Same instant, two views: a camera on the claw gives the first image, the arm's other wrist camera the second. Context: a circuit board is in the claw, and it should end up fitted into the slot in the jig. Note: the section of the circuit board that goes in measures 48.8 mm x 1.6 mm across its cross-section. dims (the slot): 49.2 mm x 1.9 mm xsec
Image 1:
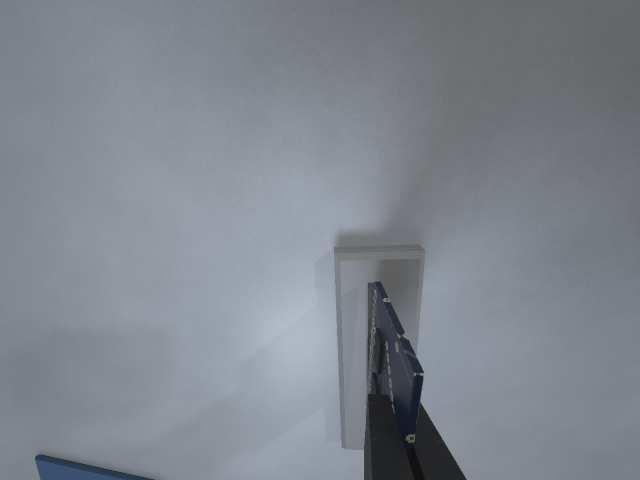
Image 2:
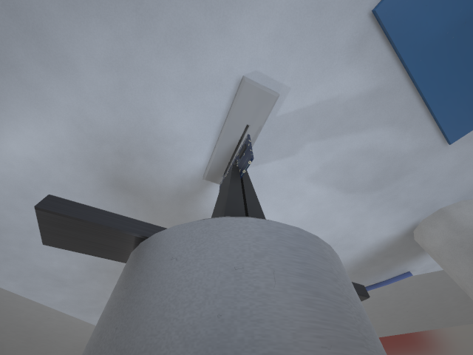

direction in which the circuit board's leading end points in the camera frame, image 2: [0.00, -0.61, 0.79]
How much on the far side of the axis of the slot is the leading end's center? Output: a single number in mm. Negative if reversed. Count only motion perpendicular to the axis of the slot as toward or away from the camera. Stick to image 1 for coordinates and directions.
-3
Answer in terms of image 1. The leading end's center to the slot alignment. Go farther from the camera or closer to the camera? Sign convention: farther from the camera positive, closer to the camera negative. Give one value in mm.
3
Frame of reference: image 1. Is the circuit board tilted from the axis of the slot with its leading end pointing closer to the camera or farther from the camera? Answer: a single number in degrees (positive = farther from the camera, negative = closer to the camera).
1
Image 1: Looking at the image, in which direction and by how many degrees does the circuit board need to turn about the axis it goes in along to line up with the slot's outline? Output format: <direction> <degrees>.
counterclockwise 3
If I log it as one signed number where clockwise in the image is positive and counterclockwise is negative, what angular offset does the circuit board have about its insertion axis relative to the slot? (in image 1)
3°
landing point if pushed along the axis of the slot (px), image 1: [369, 341]
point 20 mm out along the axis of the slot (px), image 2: [235, 167]
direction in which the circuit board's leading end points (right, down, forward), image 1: [0.04, -0.30, 0.95]
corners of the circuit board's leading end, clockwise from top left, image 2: [247, 134], [249, 135], [221, 183], [220, 182]
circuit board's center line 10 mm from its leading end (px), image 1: [378, 378]
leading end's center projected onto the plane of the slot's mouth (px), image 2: [233, 157]
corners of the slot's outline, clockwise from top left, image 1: [368, 284], [374, 284], [372, 404], [367, 403]
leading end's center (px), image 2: [233, 161]
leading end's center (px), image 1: [372, 353]
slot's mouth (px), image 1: [370, 349]
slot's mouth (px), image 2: [234, 154]
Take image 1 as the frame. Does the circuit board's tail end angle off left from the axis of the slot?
no
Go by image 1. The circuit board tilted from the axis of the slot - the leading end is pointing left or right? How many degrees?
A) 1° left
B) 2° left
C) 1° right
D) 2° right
B
